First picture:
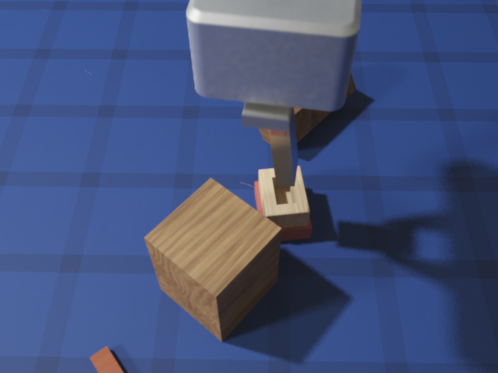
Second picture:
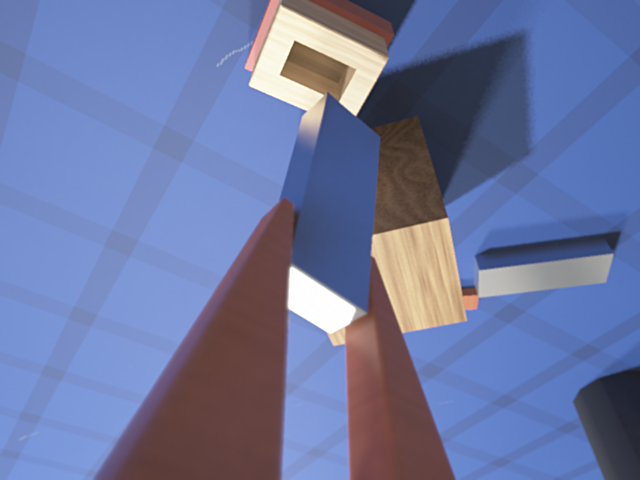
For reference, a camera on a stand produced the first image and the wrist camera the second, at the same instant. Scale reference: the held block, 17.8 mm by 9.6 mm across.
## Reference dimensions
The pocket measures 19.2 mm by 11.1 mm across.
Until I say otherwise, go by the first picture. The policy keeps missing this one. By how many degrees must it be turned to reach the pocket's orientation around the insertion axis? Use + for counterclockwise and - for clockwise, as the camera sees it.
16°
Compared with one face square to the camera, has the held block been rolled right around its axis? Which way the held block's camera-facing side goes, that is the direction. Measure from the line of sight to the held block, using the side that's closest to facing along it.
no
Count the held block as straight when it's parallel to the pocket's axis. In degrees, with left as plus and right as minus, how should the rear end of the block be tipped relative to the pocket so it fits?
-7°
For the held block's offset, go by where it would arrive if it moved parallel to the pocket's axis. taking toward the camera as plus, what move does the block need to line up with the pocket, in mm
-6.7 mm
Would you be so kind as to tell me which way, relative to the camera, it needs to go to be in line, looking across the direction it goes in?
Away from the camera
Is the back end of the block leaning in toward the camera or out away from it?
away
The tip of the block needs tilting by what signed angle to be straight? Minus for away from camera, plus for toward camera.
-3°
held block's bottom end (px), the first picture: (287, 173)
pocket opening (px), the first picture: (283, 189)
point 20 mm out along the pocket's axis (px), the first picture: (285, 168)
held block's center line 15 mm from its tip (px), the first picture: (285, 154)
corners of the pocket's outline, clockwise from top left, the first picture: (271, 177), (290, 175), (296, 202), (276, 204)
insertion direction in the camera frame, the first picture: [0.00, 0.58, 0.82]
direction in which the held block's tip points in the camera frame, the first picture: [0.13, 0.63, 0.77]
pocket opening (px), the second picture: (317, 72)
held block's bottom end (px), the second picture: (341, 126)
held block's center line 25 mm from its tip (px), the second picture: (330, 189)
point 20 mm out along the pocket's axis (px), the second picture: (317, 105)
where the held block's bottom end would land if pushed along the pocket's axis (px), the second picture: (338, 83)
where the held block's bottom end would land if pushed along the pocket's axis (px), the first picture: (285, 199)
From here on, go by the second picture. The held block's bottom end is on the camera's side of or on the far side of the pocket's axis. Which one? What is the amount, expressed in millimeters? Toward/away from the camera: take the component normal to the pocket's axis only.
3.4 mm to the far side
